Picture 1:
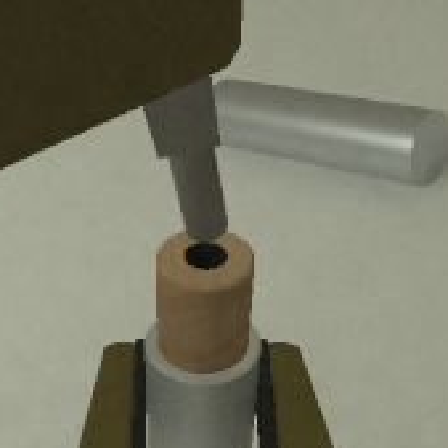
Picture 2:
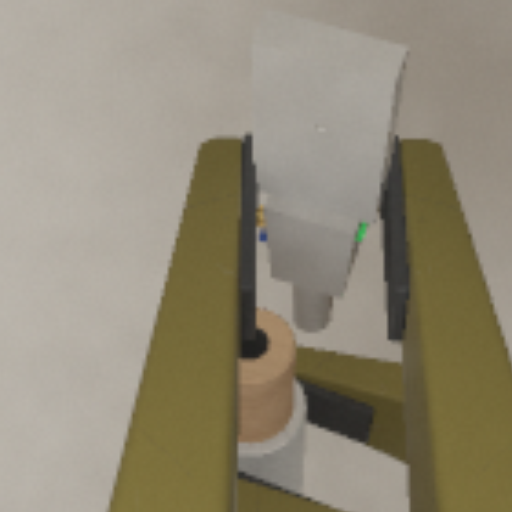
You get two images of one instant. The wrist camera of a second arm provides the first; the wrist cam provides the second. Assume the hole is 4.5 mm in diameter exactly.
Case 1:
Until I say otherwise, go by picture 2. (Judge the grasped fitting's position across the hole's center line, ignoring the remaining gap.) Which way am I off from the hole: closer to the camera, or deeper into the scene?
Closer to the camera.

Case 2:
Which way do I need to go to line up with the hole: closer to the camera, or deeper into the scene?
Deeper into the scene.

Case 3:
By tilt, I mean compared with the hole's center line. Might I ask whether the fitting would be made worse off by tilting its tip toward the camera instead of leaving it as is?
No

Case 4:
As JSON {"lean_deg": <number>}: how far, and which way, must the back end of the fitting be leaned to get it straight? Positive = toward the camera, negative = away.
{"lean_deg": -11}

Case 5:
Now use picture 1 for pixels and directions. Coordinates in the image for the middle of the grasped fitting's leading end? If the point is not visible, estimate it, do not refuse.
[207, 227]

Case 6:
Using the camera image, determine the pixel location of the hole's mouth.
[205, 255]

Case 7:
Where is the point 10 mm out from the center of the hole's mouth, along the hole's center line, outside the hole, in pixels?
[208, 178]

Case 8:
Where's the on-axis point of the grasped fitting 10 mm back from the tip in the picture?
[189, 145]

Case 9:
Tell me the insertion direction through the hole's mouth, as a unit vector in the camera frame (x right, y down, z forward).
[0.00, 0.69, 0.72]

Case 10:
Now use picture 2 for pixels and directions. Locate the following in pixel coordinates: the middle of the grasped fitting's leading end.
[311, 315]

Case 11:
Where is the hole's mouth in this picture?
[248, 342]

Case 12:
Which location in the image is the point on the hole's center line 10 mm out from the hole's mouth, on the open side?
[247, 289]

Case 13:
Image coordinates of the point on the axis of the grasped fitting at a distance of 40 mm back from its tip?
[325, 111]

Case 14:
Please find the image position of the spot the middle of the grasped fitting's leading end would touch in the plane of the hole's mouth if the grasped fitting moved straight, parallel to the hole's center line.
[309, 366]

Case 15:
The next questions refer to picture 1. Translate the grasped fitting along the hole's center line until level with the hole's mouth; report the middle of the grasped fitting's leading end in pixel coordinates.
[204, 301]
